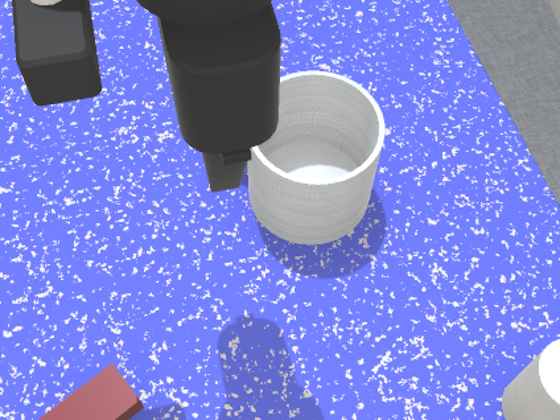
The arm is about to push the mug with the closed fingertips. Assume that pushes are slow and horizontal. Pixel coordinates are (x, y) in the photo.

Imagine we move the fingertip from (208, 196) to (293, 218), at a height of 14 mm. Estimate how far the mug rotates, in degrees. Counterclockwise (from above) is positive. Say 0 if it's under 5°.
28
